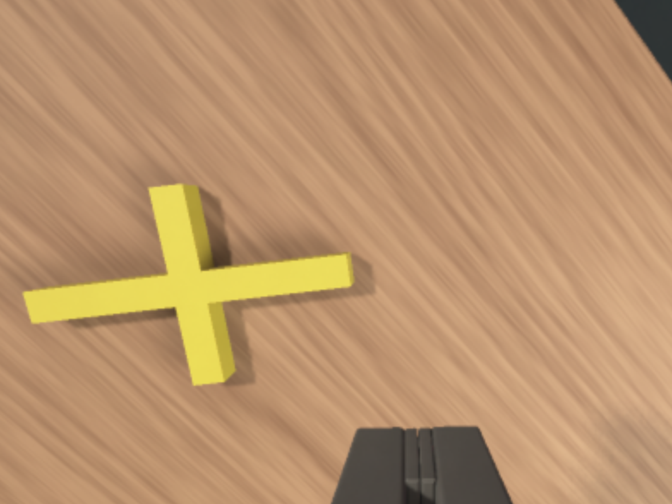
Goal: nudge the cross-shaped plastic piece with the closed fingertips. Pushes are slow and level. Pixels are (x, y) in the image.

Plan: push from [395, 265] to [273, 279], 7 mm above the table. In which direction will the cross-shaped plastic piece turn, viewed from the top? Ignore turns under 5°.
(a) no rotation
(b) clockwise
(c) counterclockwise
a
